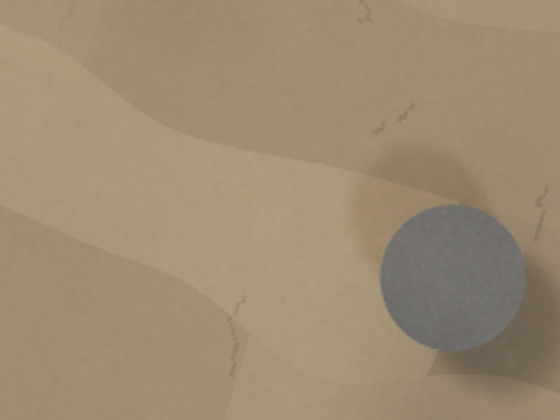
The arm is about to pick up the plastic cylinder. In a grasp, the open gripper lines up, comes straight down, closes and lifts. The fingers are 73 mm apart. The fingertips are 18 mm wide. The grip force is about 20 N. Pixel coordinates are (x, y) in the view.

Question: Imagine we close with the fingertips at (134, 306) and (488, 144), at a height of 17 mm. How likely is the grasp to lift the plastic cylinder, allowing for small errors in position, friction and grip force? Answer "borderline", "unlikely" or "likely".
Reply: unlikely
